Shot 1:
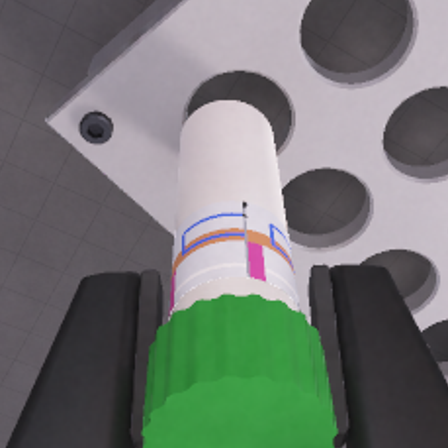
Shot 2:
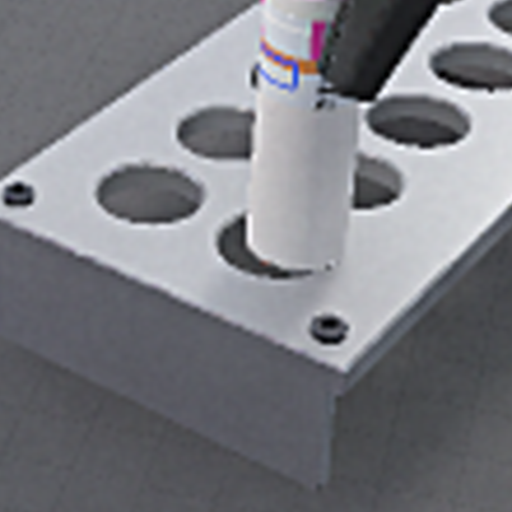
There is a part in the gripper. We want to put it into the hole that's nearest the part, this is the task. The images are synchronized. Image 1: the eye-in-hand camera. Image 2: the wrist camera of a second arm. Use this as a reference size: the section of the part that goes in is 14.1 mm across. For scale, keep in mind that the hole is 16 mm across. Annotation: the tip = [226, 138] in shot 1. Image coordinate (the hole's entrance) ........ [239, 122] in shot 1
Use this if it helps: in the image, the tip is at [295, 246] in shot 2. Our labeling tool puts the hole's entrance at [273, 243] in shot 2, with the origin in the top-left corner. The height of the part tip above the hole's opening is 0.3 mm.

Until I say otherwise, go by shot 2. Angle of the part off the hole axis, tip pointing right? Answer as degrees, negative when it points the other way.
-1.0
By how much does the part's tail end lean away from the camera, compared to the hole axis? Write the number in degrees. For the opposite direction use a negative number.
1.1
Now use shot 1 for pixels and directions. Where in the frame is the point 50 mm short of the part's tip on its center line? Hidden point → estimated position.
[238, 406]
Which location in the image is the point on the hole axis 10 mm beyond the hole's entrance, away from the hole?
[240, 155]
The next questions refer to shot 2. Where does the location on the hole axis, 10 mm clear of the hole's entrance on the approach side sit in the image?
[277, 184]
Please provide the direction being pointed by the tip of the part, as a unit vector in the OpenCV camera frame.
[0.01, 0.89, 0.45]
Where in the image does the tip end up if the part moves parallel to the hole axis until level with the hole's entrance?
[295, 248]
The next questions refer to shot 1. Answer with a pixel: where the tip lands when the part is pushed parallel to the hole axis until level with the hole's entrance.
[226, 137]
